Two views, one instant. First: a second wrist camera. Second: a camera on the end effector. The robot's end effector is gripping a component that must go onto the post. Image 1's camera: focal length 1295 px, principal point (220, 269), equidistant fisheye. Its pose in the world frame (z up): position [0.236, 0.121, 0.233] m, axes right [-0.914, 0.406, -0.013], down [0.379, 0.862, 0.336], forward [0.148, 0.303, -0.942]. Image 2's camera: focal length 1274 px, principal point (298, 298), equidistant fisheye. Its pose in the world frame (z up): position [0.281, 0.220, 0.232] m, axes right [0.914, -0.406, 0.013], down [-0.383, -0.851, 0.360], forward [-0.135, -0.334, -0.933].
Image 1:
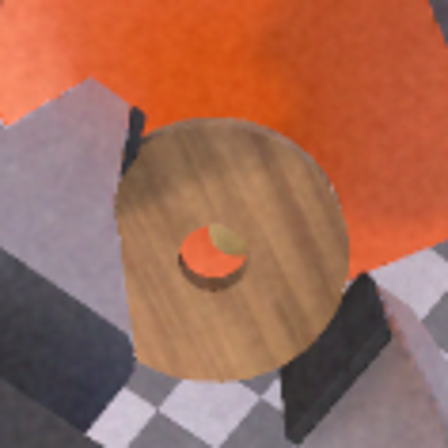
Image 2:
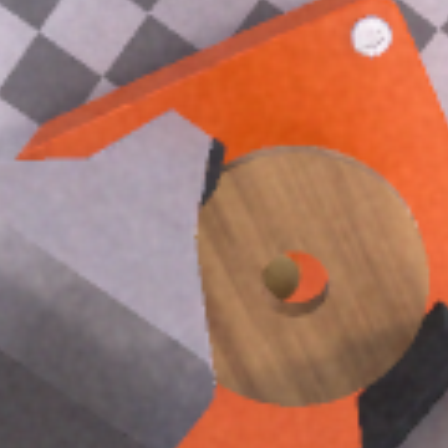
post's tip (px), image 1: (237, 229)
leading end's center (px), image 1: (213, 245)
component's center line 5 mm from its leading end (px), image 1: (213, 258)
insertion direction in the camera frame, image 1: [0.01, -0.34, 0.94]
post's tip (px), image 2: (272, 277)
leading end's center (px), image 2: (295, 271)
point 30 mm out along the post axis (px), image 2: (270, 371)
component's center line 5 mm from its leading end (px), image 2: (295, 284)
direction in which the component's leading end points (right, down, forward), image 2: [0.00, -0.35, 0.94]
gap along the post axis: 1.9 mm
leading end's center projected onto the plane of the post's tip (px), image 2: (294, 266)
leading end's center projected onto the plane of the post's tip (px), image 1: (214, 240)
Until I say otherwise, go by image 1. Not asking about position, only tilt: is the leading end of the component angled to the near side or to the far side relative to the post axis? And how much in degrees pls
near side, 1 degree
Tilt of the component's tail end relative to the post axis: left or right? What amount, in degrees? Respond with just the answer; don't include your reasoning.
right, 1 degree
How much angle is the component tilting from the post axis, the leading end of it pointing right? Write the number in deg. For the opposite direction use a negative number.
-1
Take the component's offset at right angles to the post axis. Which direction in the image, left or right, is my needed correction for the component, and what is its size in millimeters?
Right, 2.9 mm
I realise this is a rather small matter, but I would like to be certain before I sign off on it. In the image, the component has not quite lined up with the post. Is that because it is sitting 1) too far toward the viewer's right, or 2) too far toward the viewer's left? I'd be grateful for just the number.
2
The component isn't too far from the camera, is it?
Yes, it is.
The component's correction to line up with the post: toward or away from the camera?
Toward
